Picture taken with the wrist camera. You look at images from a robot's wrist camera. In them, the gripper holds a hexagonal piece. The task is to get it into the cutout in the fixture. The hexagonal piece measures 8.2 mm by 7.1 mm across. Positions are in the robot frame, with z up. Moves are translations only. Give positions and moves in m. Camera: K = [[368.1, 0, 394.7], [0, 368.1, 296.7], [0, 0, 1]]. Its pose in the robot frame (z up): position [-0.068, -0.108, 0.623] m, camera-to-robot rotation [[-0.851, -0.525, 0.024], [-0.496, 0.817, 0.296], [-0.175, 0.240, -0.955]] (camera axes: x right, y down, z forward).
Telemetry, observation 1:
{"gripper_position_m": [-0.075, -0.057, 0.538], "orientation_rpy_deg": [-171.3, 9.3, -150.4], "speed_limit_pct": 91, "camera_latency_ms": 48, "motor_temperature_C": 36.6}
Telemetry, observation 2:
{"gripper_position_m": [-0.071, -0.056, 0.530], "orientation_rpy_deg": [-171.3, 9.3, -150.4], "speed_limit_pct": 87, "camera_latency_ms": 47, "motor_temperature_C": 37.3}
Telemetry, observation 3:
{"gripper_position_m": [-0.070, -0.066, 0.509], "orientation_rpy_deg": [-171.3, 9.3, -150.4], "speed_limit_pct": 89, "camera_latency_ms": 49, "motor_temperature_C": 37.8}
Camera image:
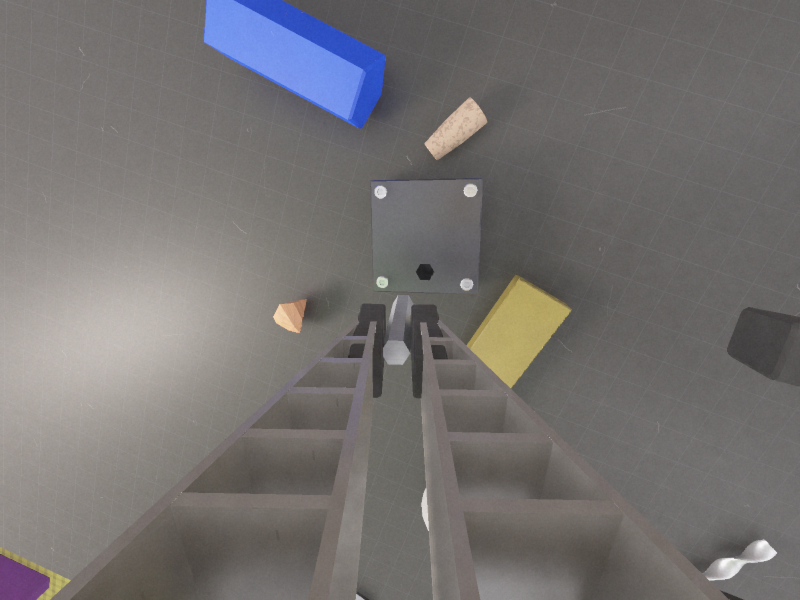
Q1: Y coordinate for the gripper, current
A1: -0.066 m

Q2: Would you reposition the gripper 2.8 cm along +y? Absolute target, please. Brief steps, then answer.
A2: Now at [-0.070, -0.066, 0.509]
Move by [0.000, 0.028, 0.000]
x: -0.070 + 0.000 = -0.070
y: -0.066 + 0.028 = -0.038
z: 0.509 + 0.000 = 0.509
Answer: [-0.070, -0.038, 0.509]

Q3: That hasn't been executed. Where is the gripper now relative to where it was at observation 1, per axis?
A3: [0.005, -0.009, -0.029]

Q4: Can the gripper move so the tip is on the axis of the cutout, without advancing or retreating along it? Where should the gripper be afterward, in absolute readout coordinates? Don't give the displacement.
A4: [-0.071, -0.073, 0.509]
